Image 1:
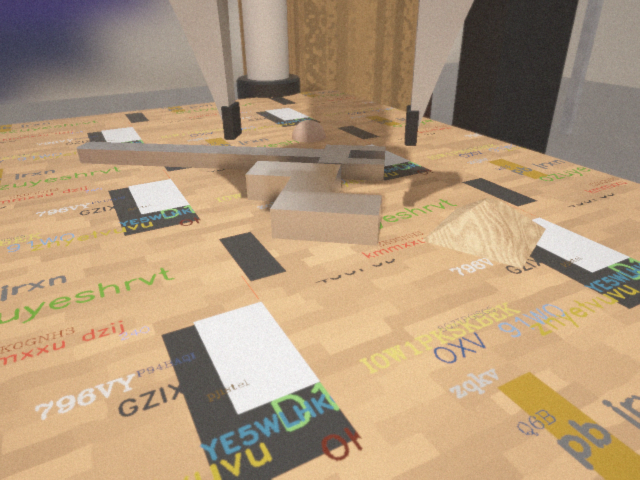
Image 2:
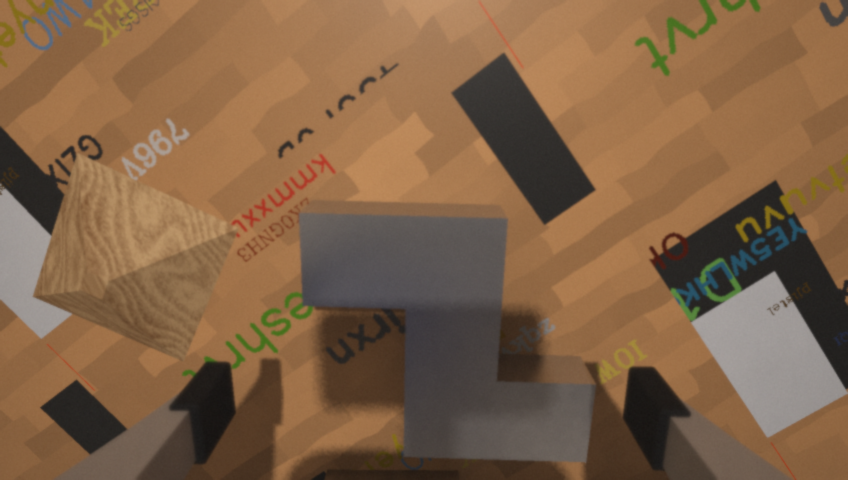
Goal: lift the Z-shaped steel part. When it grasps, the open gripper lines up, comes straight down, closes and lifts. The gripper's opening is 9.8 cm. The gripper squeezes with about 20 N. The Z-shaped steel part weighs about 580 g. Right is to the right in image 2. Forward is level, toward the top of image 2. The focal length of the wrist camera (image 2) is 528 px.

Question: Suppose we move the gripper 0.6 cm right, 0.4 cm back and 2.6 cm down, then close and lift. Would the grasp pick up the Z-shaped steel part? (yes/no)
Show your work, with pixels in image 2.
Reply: Open fingertips: (287, 351) and (613, 355)
Their height above the table: 2.1 cm
Way in: clear.
Between the pads: nothing. They close 0.3 cm short of it.
Answer: no
